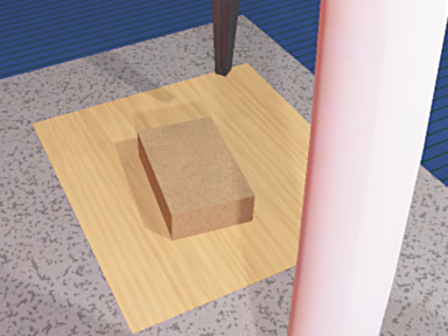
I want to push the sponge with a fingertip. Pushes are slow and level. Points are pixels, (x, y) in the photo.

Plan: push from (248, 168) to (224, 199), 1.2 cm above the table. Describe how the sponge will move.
It slides, and turns clockwise by about 25° (seen from above).
